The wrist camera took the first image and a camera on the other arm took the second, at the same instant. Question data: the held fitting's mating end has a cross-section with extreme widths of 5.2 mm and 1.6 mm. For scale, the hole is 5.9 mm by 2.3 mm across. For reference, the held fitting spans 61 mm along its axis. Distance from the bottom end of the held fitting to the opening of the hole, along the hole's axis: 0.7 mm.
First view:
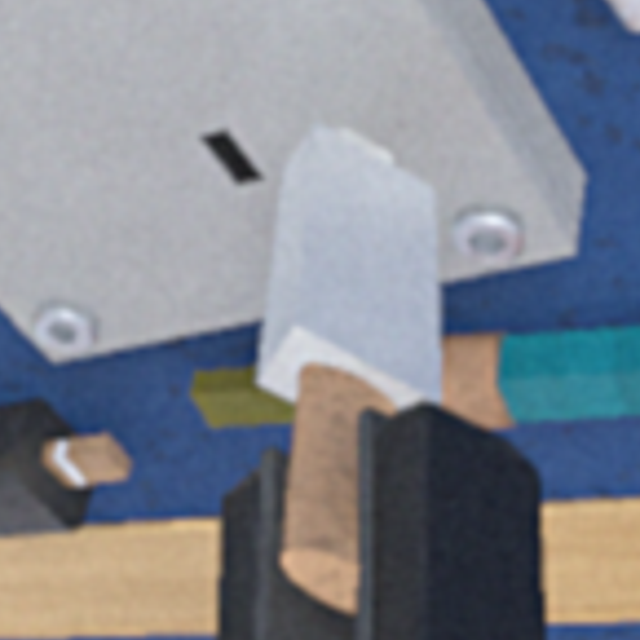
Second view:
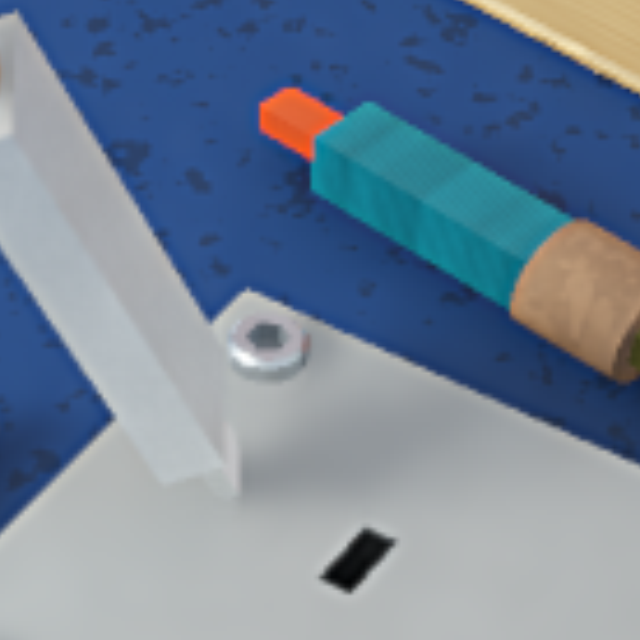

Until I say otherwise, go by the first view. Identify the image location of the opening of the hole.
(232, 158)

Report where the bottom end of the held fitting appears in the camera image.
(361, 143)

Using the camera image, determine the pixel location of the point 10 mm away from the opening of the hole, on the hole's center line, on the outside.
(208, 249)

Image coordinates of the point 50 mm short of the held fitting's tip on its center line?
(346, 473)

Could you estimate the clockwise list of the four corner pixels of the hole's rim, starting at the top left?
(202, 137), (225, 131), (261, 178), (238, 183)

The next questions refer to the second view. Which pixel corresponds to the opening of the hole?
(358, 560)

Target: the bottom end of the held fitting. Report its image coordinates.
(232, 476)

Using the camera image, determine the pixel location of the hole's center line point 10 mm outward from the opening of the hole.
(369, 457)

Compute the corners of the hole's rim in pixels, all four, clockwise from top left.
(366, 529), (393, 542), (349, 591), (322, 577)

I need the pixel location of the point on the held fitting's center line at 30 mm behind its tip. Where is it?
(53, 199)

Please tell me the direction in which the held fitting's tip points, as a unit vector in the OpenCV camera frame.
[0.45, 0.46, 0.76]

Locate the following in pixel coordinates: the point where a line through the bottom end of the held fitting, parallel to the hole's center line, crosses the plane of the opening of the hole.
(232, 483)

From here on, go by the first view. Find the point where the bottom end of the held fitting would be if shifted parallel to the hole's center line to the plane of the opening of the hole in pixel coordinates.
(362, 137)

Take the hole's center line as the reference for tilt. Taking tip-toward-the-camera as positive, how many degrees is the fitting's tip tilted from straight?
-26 degrees

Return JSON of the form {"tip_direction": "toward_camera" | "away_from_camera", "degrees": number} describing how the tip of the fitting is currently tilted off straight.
{"tip_direction": "away_from_camera", "degrees": 26}

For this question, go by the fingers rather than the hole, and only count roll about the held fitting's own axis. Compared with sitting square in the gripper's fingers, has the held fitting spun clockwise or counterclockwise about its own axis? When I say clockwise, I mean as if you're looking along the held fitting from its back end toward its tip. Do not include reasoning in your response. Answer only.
Counterclockwise

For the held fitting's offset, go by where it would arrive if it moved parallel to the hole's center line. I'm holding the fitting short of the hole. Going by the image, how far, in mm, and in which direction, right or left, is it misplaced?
10.0 mm, right

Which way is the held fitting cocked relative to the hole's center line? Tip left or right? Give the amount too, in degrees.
Left, 3°

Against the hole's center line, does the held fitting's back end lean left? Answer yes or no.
No

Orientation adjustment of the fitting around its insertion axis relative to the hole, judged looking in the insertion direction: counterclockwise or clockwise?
clockwise

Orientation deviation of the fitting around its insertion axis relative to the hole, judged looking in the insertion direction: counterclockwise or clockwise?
counterclockwise

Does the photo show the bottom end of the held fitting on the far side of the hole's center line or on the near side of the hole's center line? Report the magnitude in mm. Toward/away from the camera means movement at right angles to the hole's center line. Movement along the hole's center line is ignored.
Near side, 6.2 mm

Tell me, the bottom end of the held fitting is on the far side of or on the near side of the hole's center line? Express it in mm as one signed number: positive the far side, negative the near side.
-6.2
